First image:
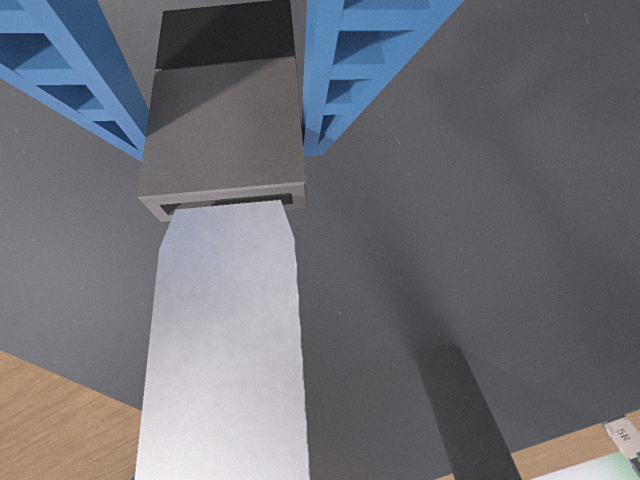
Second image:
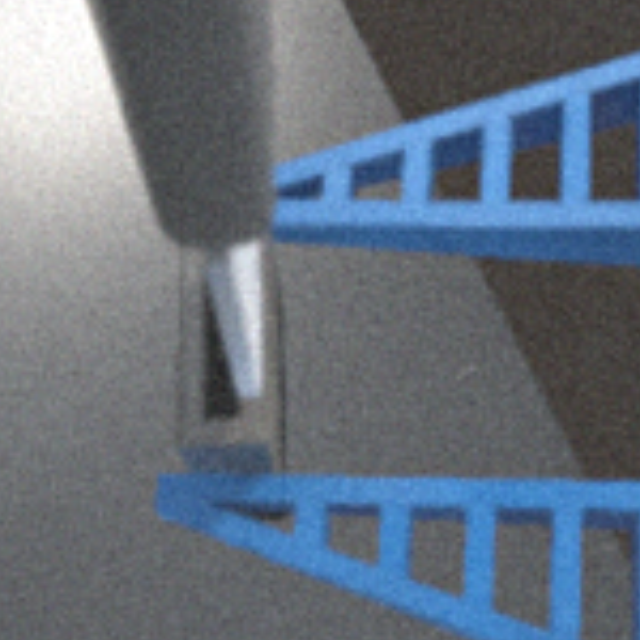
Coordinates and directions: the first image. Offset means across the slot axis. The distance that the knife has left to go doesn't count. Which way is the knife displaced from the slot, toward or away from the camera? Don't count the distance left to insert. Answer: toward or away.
toward
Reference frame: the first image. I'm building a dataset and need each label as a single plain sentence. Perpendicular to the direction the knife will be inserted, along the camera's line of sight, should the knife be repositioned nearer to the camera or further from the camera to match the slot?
It should be repositioned further from the camera.
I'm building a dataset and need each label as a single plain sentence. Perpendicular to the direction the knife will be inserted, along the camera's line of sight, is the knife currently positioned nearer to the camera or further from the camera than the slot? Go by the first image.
It is positioned nearer to the camera.
